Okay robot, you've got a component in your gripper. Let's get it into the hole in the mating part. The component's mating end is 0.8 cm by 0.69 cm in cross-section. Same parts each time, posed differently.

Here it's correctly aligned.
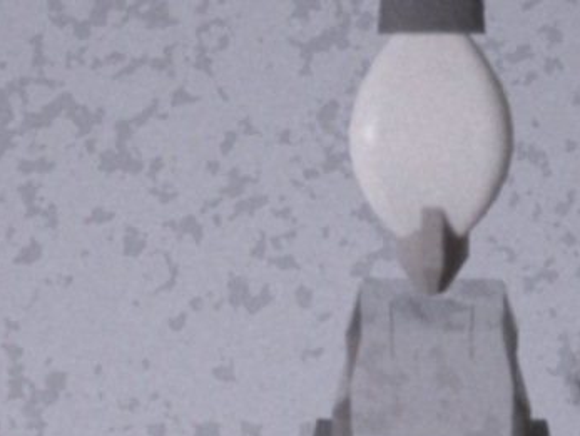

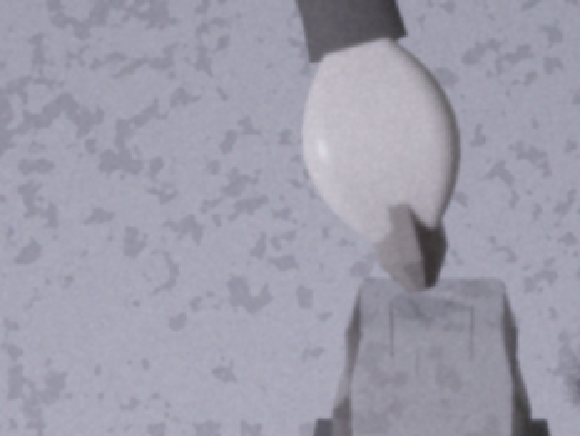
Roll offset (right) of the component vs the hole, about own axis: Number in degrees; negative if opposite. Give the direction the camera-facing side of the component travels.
0

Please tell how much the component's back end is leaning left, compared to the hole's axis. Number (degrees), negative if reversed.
15

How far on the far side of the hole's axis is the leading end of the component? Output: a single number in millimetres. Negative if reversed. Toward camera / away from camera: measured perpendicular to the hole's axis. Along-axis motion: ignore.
2.0
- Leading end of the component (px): [422, 288]

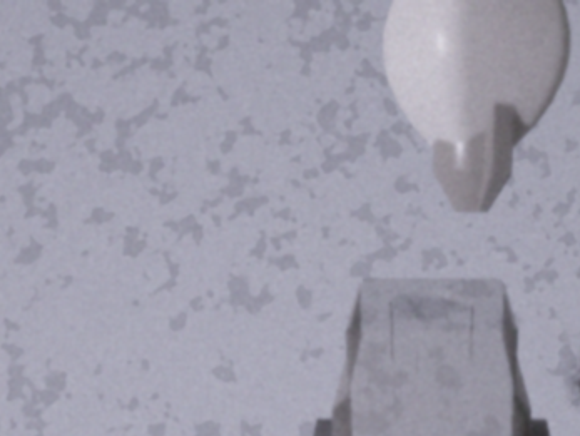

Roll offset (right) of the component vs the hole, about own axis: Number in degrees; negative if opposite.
29

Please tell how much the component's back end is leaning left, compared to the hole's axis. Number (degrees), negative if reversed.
-1

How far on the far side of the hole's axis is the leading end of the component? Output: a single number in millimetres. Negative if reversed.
-1.7
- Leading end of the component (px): [471, 212]
